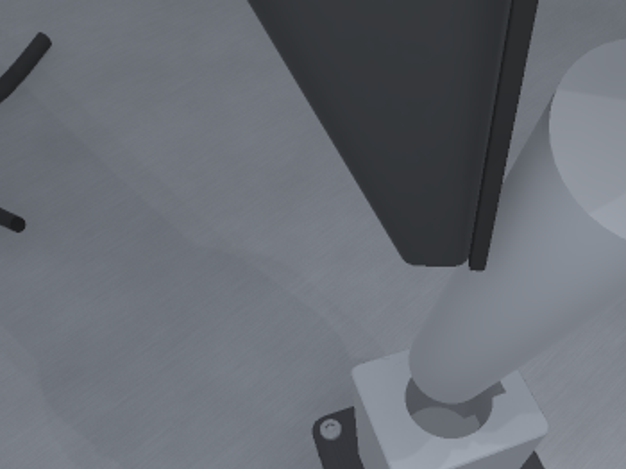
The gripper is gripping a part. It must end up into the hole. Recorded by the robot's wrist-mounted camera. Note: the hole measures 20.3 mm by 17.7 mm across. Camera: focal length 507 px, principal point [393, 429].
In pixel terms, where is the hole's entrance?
[449, 397]
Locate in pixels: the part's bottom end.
[450, 361]
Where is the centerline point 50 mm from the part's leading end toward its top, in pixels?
[581, 222]
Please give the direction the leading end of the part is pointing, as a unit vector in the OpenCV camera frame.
[-0.13, 0.12, 0.98]
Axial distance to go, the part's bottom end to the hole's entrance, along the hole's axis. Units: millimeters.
8.5 mm
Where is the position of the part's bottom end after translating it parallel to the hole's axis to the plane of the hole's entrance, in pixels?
[445, 383]
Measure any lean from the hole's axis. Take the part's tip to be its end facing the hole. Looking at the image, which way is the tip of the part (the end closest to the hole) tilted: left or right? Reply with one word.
left
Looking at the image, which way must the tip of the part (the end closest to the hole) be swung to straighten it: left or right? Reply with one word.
right
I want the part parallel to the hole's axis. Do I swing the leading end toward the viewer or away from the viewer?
Toward
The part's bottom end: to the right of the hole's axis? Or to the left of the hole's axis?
Left
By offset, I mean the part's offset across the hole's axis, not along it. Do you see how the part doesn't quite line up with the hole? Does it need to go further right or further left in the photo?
It needs to go further right.
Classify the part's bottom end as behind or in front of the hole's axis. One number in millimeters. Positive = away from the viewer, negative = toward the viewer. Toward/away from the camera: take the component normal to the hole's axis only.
3.0
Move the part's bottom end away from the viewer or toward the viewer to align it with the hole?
Toward
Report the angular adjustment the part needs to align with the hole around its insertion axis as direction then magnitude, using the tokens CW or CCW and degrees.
CCW 23
